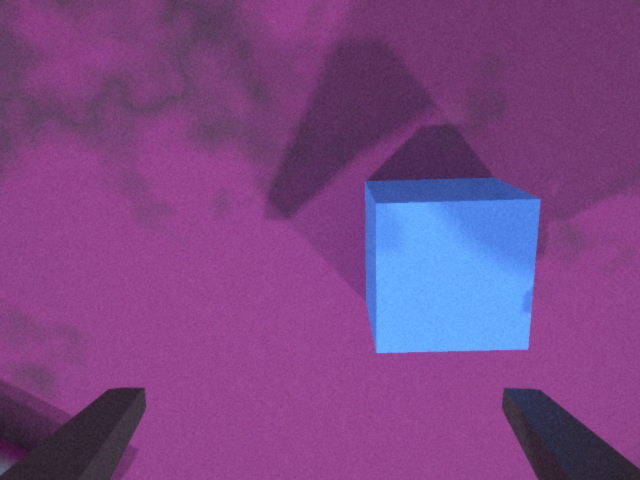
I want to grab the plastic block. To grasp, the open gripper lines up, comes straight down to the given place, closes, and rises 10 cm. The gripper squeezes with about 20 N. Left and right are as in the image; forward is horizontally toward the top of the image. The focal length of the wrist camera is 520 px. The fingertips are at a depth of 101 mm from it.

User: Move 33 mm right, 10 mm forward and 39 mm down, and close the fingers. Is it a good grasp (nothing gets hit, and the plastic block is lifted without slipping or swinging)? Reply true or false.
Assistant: true

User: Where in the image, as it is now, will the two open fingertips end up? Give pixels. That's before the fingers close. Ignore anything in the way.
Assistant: [316, 278] and [582, 278]
